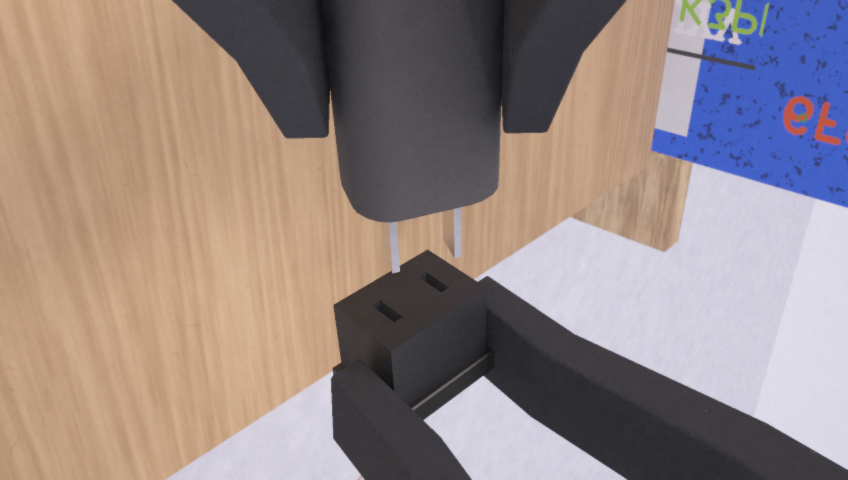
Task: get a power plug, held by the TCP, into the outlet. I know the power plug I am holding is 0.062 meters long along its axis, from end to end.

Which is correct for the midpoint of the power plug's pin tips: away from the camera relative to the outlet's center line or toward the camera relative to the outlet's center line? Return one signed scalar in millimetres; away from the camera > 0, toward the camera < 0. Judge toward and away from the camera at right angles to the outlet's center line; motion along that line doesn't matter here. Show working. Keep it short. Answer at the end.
Leading end at (422, 256), outlet at (410, 296)
Gap along the axis ≈ 9.5 mm
Pushed straight in, it lands at (423, 293)
Its miss has a component of 2.4 px away from the camera
Scale that way ≈ 3.24 px/mm
Offset = 2.4 / 3.24 = 0.7 mm
So: 0.7
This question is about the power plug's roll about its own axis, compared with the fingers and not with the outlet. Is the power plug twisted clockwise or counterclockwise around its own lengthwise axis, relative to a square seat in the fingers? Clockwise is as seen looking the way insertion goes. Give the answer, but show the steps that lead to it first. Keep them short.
Across its leading end, its midline runs from (387, 265) to (455, 248)
Square in the fingers, that would run from (386, 257) to (458, 256)
So it's rolled about 20° counterclockwise
So: counterclockwise
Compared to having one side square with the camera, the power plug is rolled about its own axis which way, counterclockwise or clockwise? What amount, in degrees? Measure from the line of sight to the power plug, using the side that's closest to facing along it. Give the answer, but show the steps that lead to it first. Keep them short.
Across its leading end, its midline runs from (387, 265) to (455, 248)
Square to the camera, that would run from (386, 258) to (458, 255)
So it's rolled about 18° counterclockwise
So: 18 deg counterclockwise
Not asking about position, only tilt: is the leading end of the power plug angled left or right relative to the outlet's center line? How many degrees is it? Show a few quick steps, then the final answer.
Leading end at (422, 256)
30 mm back along its center line: (416, 121)
If it were straight, that would be at (416, 121)
The difference has a component of 0.0 px left
At about 5.76 px/mm, that's 0.0 / 5.76 = 0.0 mm
Its tail end leans asin(0.0 / 30) = 0° that way
So: 0 deg
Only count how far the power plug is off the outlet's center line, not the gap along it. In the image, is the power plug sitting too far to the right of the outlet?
Yes
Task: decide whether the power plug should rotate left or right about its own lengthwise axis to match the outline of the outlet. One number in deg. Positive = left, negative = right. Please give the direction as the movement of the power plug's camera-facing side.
-23
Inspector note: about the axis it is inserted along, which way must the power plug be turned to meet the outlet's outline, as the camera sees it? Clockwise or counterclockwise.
counterclockwise
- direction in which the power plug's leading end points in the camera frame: [0.03, 0.79, 0.61]
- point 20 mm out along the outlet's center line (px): (406, 216)
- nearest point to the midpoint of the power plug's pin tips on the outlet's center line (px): (408, 259)
